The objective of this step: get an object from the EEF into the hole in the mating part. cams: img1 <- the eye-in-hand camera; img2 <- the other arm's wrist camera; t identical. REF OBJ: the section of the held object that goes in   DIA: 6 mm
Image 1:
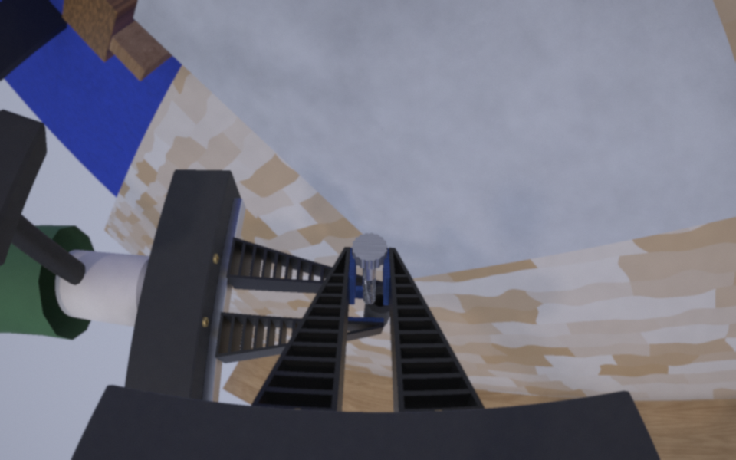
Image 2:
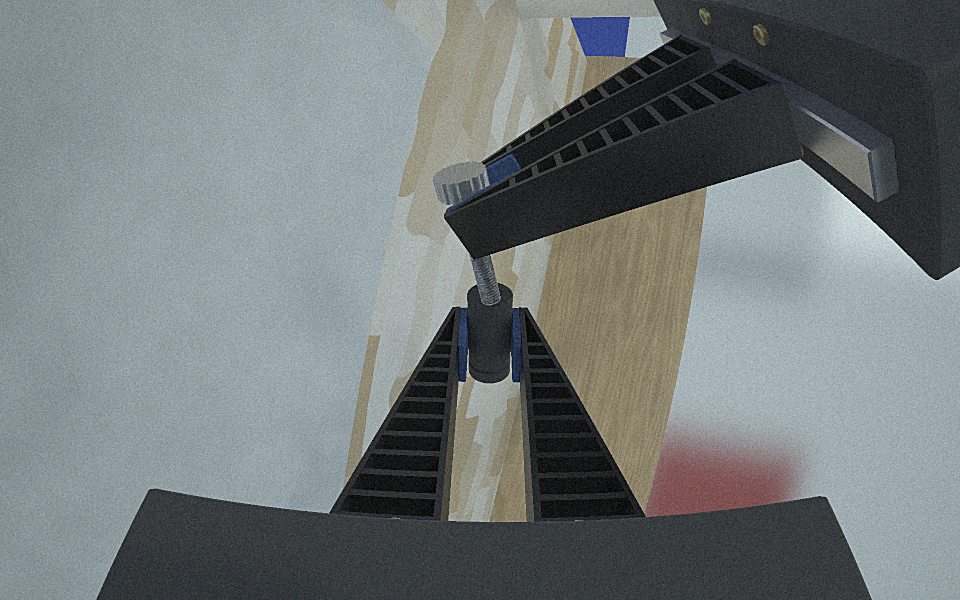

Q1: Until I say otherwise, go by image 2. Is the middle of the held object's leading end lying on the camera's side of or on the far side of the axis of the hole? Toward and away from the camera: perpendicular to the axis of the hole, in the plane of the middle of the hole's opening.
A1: camera's side
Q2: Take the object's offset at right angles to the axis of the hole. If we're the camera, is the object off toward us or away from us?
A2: toward us
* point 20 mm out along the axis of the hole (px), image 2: (490, 235)
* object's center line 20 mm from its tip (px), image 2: (477, 243)
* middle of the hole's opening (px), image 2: (490, 293)
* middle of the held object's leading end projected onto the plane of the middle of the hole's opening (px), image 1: (368, 300)
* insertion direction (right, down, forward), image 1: [-0.04, 0.47, 0.88]
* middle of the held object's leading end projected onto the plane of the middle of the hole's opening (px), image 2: (491, 303)
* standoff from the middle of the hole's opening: 1.2 mm
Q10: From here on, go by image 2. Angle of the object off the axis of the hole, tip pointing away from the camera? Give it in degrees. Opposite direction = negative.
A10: 3
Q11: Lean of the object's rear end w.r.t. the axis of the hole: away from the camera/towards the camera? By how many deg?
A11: 3 degrees towards
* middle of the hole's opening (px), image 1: (380, 299)
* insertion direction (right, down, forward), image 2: [0.00, 0.83, 0.56]
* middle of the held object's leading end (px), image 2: (491, 299)
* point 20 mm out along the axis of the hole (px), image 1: (383, 285)
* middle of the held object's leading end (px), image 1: (369, 299)
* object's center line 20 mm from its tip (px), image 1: (369, 276)
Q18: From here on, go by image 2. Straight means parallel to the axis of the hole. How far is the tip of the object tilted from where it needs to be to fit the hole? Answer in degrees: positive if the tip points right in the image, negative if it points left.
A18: +12°
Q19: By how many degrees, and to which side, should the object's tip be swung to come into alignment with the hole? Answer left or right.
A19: 12 degrees, left
